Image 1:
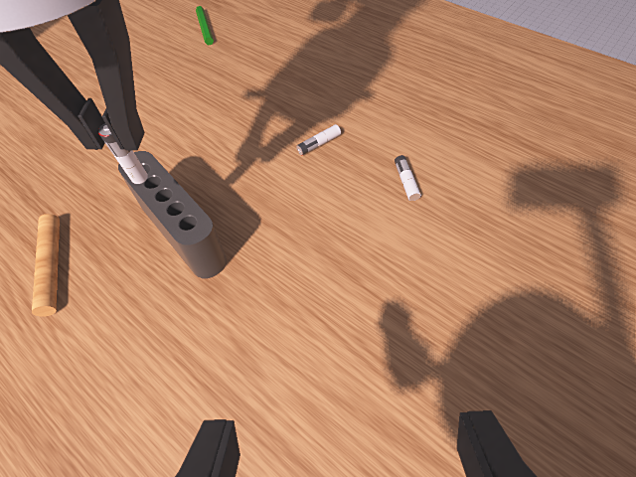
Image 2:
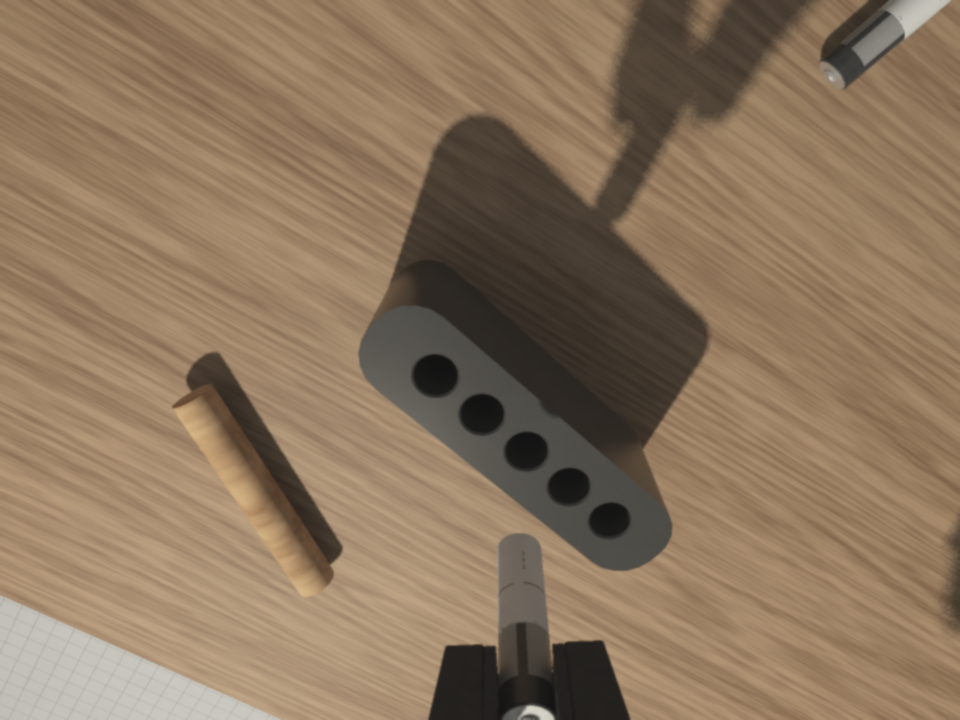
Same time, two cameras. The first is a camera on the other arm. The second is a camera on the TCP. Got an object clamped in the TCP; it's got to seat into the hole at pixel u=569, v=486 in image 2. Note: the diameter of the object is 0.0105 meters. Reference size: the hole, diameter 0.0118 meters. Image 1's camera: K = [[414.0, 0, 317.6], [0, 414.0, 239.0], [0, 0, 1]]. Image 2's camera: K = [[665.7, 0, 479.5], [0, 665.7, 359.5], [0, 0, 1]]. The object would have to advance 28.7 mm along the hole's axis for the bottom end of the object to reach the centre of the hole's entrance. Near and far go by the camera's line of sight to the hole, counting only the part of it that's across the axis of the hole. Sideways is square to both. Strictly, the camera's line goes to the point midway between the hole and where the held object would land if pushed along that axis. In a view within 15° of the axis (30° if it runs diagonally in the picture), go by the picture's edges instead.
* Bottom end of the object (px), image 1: [139, 177]
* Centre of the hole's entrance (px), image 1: [175, 208]
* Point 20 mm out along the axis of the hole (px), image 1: [165, 189]
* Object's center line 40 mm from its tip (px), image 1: [110, 133]
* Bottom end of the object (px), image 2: [519, 548]
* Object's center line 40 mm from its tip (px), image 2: [527, 702]
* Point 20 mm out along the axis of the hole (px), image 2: [577, 531]
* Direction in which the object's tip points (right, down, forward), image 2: [0.02, -0.46, 0.89]
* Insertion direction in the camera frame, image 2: [0.02, -0.38, 0.92]
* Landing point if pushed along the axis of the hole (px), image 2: [515, 482]
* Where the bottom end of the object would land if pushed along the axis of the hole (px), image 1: [155, 205]
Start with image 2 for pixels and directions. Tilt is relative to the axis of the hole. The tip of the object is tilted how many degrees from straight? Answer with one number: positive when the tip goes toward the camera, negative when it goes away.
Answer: +5°
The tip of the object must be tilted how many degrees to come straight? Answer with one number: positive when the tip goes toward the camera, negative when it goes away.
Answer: -5°
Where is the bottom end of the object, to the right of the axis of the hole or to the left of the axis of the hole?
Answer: Left
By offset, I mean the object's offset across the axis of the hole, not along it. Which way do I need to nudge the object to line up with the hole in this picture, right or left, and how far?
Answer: Right, 14.7 mm
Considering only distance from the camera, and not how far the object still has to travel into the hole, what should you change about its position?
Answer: Move it farther from the camera
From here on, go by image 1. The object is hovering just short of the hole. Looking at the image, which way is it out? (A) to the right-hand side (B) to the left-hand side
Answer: B
